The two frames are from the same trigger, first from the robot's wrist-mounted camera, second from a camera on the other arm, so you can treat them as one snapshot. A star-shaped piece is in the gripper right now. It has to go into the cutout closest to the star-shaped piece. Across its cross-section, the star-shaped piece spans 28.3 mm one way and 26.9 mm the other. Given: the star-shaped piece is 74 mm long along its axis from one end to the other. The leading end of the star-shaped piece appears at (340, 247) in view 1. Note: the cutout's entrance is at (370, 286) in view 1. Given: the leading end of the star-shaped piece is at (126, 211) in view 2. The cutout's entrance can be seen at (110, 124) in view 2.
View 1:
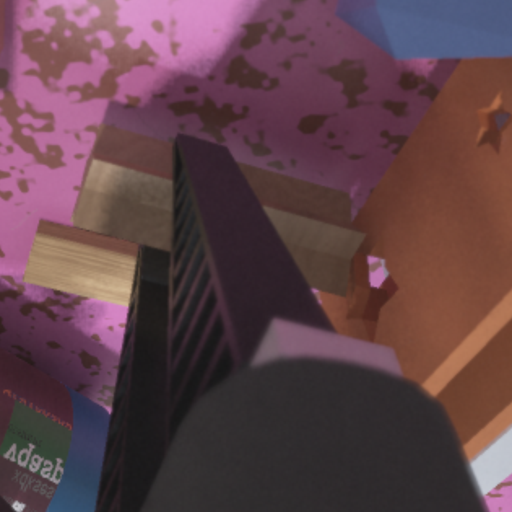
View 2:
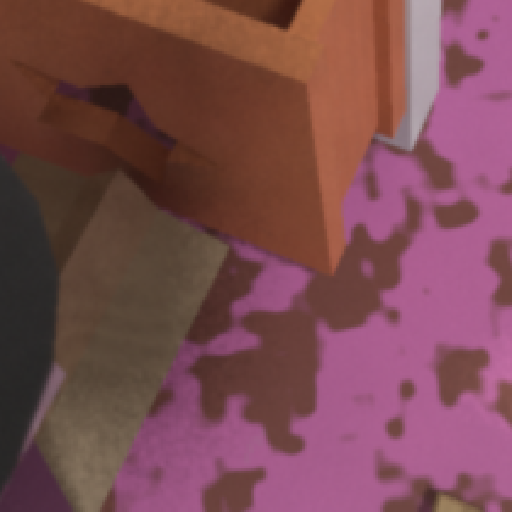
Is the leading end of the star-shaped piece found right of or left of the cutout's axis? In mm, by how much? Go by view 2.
right, 6.6 mm
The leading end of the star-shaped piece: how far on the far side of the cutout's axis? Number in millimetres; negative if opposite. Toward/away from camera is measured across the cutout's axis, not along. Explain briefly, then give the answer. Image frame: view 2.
View 2: tip at (126, 211), cutout at (110, 124)
View 1: tip at (340, 247), cutout at (370, 286)
Let g be the gap along the axis, d the offset away from view 2's camera, and s the offset to the right in view 2
s ≈ 6.6 mm
In view 2 it looks 8.4 mm out along the axis: 0.95 g + 0.31 d - 0.01 s = 8.4
In view 1 it looks -8.2 mm across the axis (down is positive): -0.93 d + 0.37 s = -8.2
Solving: g = 5.2 mm, d = 11.4 mm
Final answer: +11.4
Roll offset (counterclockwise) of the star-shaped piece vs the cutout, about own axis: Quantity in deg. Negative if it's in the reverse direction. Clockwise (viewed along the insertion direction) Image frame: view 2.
+11
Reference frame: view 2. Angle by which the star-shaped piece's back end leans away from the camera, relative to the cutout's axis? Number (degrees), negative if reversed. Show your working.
If it were straight, the star-shaped piece would be seen about 74° from end-on
It's seen about 75° from end-on
Its back end leans 75 - 74 = 1° away from the camera, so its tip points toward the camera
Final answer: +1
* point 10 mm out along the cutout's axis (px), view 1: (334, 277)
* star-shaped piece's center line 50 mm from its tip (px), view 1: (169, 200)
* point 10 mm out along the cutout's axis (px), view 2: (70, 198)
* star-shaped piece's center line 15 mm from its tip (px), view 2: (67, 321)
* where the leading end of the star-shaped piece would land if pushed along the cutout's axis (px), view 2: (145, 174)
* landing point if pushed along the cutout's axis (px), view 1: (357, 251)
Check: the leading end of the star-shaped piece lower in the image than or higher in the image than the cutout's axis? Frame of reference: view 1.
higher
